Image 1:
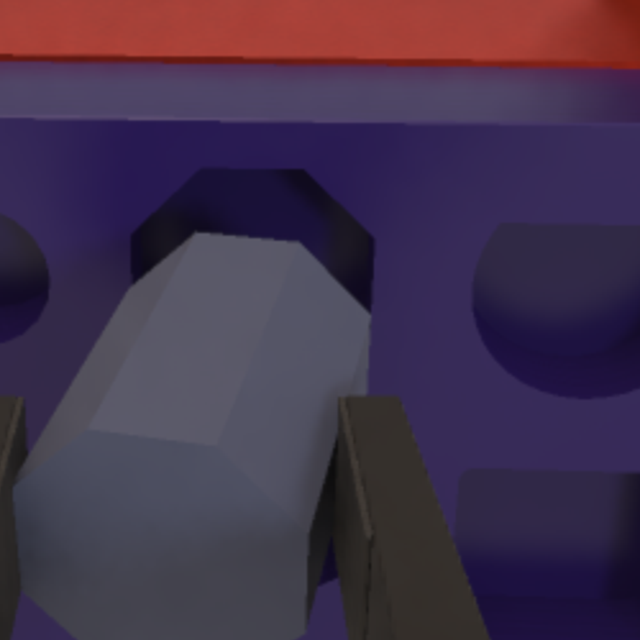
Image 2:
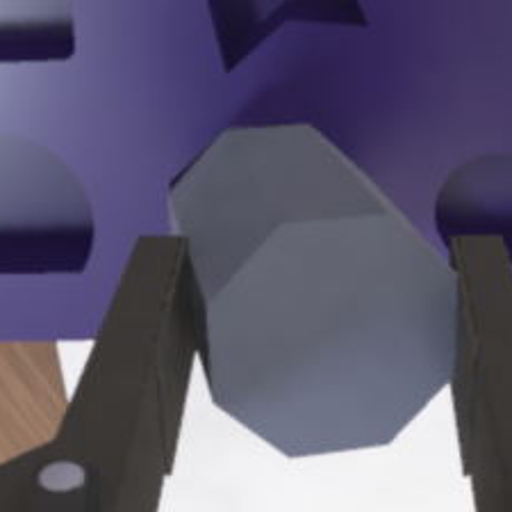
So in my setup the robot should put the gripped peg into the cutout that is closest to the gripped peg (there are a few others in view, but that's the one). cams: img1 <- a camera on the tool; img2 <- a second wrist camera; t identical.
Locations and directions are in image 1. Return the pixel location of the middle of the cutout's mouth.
(251, 283)
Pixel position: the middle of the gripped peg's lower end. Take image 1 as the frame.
(247, 345)
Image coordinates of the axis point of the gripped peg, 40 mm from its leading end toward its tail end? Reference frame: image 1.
(174, 519)
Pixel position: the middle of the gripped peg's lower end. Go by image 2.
(270, 224)
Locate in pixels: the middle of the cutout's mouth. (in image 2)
(269, 217)
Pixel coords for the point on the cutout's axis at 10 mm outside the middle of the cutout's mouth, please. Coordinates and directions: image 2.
(270, 241)
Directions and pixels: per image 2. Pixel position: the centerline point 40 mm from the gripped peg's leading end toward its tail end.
(324, 317)
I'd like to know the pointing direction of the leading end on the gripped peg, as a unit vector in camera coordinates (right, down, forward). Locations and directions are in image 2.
[-0.24, -0.29, 0.93]
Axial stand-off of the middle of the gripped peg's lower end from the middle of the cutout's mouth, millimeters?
12.4 mm
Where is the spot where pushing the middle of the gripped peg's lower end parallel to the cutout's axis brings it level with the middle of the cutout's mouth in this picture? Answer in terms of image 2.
(270, 196)
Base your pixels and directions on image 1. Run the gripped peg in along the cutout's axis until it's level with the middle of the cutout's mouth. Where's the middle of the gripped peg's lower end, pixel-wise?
(250, 309)
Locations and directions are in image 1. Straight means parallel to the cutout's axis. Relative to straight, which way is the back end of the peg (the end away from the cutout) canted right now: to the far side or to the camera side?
Far side
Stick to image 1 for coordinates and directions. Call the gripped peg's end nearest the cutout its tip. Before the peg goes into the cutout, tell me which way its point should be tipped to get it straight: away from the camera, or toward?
Away
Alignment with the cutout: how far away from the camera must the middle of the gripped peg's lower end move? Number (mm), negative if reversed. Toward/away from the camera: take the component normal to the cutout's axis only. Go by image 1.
-4.2
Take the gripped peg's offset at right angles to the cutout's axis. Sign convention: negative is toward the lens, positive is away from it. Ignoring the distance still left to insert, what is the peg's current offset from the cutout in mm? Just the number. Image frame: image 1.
4.2
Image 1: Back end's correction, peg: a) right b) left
a
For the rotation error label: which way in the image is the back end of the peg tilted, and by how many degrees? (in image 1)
Left, 10°
